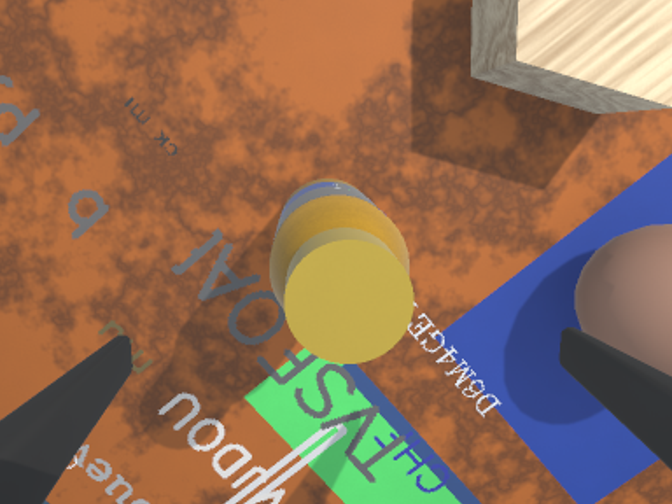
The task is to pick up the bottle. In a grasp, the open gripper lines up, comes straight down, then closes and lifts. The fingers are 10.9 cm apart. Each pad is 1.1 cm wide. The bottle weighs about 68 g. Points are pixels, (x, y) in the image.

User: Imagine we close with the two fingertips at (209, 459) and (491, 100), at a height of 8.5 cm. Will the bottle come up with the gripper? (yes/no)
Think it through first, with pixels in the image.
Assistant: Way in: clear.
The fingers overlap it by 1.0 cm from their tips.
Width at the pads: 2.7 cm
Once gripped, the pads press on it head-on.
Weight: about 68 g
Center of mass: (333, 249), 0.0 cm horizontally from the middle of where it's gripped
The pads can hold that.
Answer: yes
